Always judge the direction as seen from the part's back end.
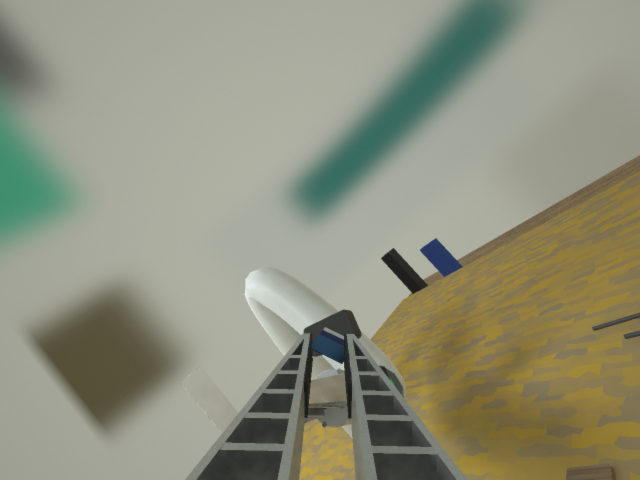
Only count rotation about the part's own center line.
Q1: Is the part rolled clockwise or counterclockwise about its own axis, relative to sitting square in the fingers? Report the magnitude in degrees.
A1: 20° clockwise
